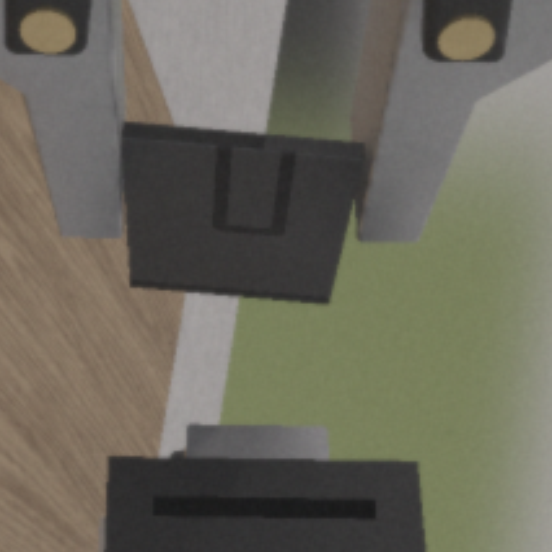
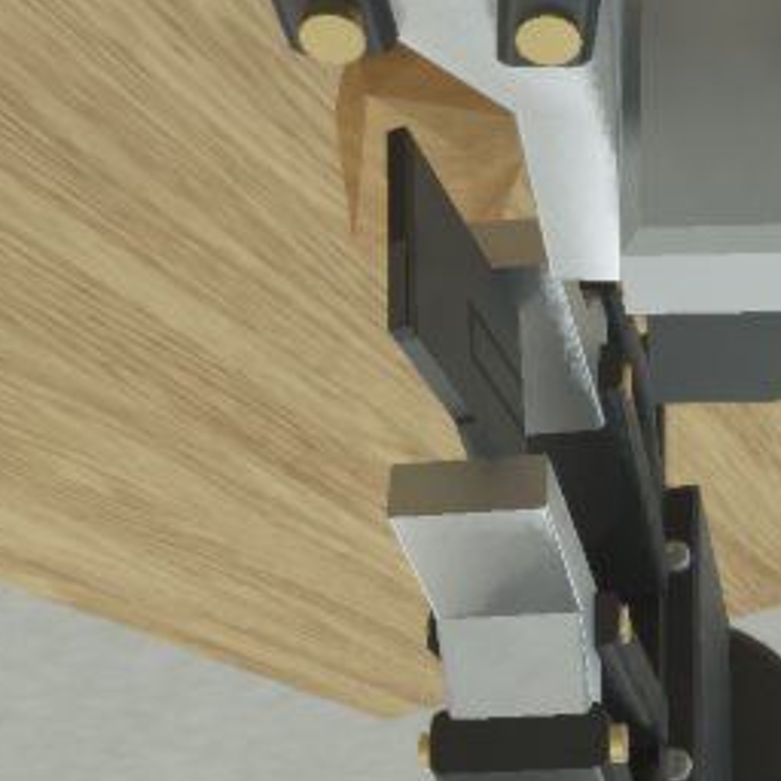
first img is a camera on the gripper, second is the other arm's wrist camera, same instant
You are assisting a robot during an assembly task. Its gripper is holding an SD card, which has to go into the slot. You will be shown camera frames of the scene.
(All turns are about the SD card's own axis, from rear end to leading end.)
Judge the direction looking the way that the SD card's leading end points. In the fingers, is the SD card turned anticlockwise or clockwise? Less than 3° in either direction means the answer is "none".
Clockwise
